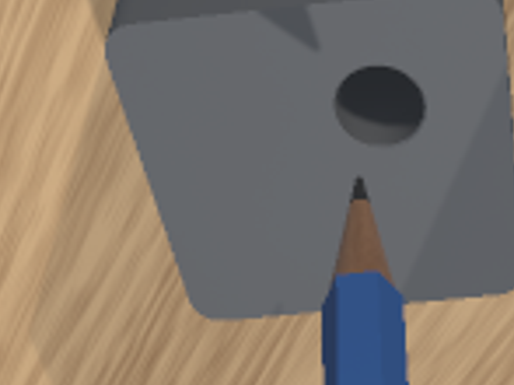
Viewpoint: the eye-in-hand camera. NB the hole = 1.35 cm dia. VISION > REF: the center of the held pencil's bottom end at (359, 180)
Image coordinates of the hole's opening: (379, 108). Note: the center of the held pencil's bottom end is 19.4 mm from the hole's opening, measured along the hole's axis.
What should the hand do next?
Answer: Swing the held pencil's back end 3° left, pivoting on its leading end. Shift the held pencil 2.5 mm right. Then guide it straight in.
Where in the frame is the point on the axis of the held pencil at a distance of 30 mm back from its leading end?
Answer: (363, 327)
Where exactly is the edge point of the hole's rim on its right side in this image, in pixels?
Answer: (423, 111)
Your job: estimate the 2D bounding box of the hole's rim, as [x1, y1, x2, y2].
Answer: [334, 67, 424, 147]
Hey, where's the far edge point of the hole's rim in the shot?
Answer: (377, 147)
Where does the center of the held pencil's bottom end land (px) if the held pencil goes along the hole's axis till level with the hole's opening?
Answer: (362, 101)
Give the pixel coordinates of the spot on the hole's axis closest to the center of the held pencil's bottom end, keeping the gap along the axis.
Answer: (376, 186)
